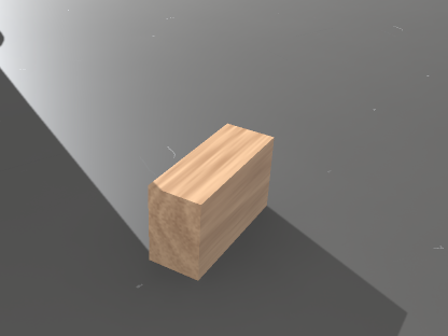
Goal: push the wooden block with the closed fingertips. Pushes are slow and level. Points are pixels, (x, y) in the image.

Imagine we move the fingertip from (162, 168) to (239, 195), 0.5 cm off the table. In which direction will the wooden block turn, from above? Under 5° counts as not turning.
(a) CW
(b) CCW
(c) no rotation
a
